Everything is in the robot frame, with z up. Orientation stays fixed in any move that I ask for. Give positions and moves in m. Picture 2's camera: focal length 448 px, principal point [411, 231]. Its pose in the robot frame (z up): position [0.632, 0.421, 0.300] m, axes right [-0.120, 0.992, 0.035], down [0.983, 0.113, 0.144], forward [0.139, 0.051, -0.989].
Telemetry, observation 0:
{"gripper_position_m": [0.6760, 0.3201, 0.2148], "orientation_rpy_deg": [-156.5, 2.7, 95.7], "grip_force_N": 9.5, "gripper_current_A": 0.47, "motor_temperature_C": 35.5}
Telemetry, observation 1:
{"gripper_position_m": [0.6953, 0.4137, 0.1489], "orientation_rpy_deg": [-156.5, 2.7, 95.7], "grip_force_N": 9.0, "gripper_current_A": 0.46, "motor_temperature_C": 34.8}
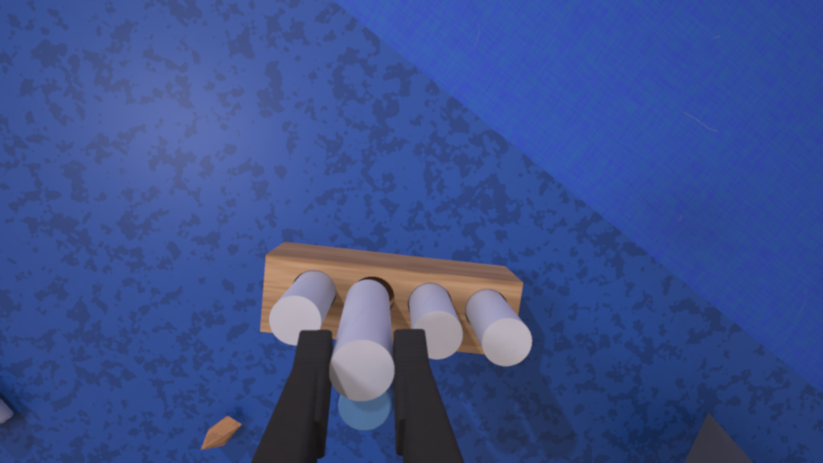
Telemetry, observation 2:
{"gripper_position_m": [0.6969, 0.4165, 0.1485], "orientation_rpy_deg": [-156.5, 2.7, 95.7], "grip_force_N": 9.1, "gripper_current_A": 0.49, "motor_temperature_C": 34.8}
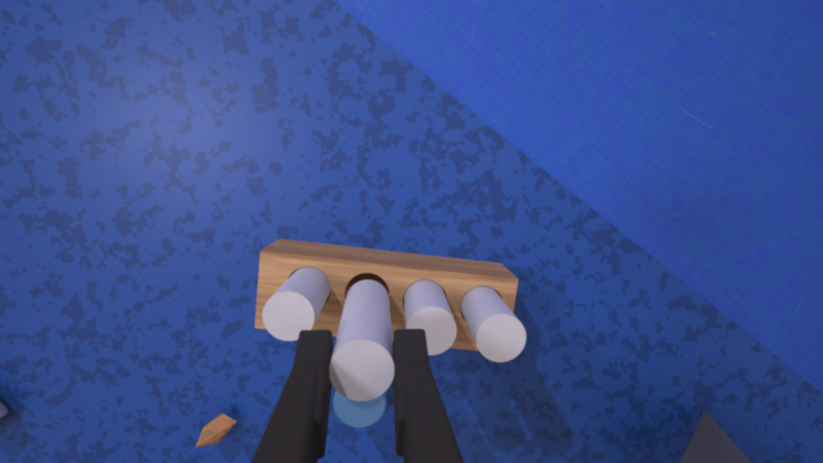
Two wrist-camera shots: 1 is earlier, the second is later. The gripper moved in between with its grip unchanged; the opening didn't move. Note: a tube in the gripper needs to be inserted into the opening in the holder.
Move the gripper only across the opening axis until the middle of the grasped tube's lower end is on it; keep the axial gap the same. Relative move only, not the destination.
[-0.0011, -0.0008, 0.0000]
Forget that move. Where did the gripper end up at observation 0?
[0.6760, 0.3201, 0.2148]
